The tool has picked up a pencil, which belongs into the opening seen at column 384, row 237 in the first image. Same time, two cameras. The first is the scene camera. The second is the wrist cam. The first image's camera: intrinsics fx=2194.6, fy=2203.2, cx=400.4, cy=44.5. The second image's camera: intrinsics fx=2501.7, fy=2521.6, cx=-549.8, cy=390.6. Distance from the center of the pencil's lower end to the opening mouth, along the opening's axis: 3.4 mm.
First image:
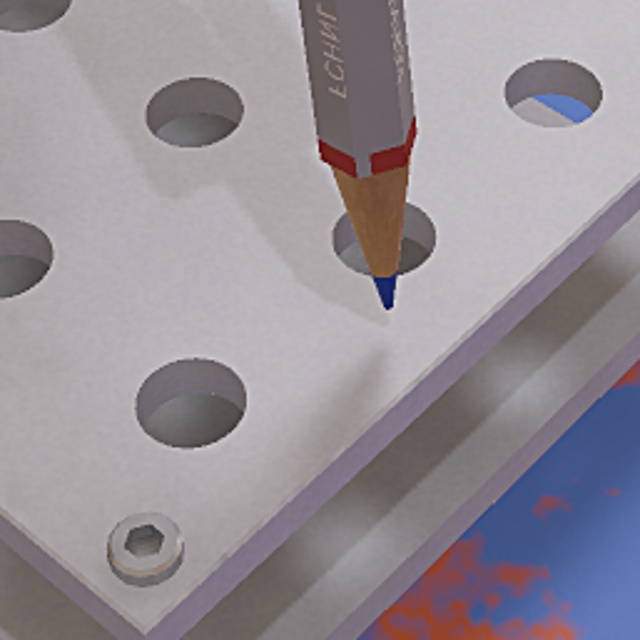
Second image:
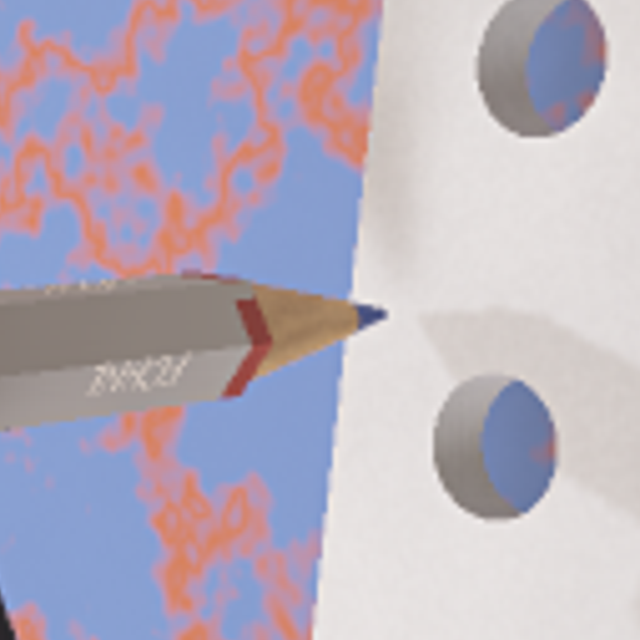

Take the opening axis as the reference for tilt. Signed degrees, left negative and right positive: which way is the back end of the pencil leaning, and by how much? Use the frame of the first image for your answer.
-4°
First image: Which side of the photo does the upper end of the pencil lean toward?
The left.
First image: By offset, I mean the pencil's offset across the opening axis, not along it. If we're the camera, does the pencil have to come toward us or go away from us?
away from us
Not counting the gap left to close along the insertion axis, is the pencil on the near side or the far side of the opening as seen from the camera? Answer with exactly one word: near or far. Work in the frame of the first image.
near
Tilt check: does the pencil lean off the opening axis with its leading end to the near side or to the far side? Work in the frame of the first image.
Near side
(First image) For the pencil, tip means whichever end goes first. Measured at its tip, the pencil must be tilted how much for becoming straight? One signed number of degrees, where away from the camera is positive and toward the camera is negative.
+7°
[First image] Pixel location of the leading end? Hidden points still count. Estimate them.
[388, 306]
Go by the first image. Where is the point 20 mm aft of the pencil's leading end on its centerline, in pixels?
[368, 141]
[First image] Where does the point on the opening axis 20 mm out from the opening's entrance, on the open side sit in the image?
[379, 94]
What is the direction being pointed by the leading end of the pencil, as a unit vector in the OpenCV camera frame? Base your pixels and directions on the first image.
[0.09, 0.80, 0.59]
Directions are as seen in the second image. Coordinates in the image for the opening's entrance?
[493, 447]
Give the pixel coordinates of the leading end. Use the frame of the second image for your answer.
[381, 314]
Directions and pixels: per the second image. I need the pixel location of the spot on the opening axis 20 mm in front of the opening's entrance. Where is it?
[294, 456]
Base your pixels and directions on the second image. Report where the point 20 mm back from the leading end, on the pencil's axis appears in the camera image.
[211, 334]
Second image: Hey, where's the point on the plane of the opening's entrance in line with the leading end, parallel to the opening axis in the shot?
[413, 313]
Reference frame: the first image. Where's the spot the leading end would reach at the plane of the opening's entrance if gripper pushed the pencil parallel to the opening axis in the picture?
[389, 329]
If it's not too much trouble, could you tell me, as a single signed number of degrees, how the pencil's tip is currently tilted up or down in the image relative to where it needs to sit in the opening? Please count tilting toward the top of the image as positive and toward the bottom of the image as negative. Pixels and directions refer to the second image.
+4°
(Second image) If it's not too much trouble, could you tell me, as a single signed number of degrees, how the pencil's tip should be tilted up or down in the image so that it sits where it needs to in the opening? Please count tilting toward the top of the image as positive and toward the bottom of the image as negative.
-4°
